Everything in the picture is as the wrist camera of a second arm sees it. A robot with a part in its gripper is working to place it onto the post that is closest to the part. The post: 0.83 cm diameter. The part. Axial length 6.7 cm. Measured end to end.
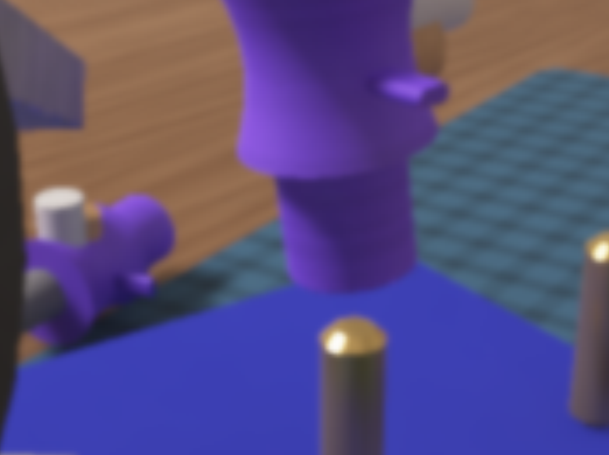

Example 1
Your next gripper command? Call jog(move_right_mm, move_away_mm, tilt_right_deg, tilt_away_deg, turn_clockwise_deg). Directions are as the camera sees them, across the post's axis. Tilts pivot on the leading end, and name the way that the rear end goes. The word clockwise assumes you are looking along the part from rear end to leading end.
jog(0.2, -2.6, 7, 1, 0)
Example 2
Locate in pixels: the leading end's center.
[352, 264]
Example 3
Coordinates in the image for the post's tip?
[354, 327]
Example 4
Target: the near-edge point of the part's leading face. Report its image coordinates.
[352, 294]
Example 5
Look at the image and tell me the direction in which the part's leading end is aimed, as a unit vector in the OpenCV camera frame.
[0.12, 0.86, 0.49]
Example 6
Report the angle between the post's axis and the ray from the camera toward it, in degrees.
62
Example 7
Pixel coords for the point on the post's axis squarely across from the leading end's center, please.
[354, 273]
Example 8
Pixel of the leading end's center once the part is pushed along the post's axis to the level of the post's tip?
[352, 317]
